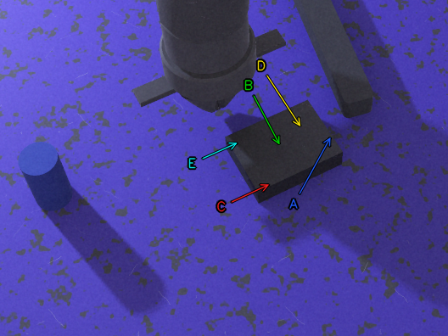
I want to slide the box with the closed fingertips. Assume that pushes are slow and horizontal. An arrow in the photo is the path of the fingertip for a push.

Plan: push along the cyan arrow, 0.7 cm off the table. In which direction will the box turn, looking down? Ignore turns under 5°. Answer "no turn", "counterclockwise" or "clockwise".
clockwise
